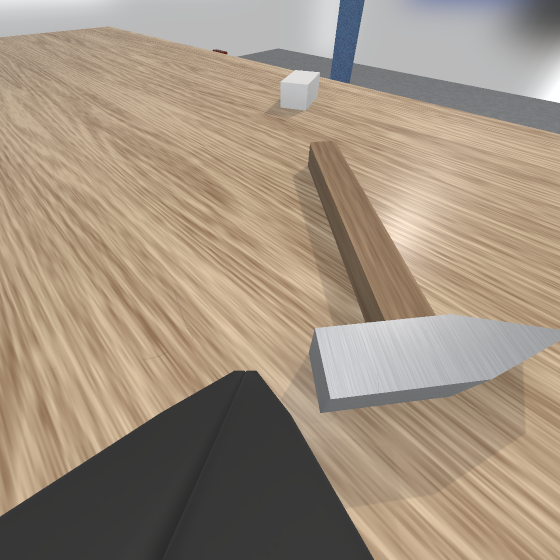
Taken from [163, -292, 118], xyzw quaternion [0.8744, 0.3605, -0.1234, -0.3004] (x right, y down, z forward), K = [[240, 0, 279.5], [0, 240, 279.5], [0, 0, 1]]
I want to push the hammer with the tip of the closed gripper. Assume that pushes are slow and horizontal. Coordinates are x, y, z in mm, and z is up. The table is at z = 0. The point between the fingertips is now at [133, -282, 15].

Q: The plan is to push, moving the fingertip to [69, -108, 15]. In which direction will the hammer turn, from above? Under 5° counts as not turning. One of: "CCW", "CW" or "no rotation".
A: CW
